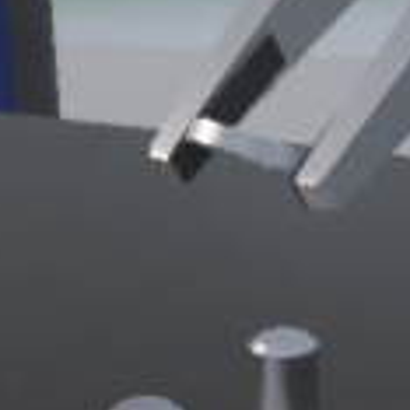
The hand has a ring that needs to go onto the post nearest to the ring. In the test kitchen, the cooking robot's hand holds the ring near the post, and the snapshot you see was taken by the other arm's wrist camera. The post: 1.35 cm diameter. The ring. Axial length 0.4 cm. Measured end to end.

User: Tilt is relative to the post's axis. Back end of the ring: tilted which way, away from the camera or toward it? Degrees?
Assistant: Away from the camera, 15°
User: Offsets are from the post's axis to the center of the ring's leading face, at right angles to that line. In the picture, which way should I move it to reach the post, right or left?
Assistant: right
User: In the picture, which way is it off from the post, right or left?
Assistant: left
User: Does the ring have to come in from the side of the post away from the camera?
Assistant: Yes
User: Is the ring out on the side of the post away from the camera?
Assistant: Yes
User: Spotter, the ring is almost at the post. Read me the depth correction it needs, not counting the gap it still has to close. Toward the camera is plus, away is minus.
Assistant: +4.4 mm
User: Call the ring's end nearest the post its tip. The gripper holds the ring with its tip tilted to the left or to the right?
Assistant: The tip is tilted to the left.
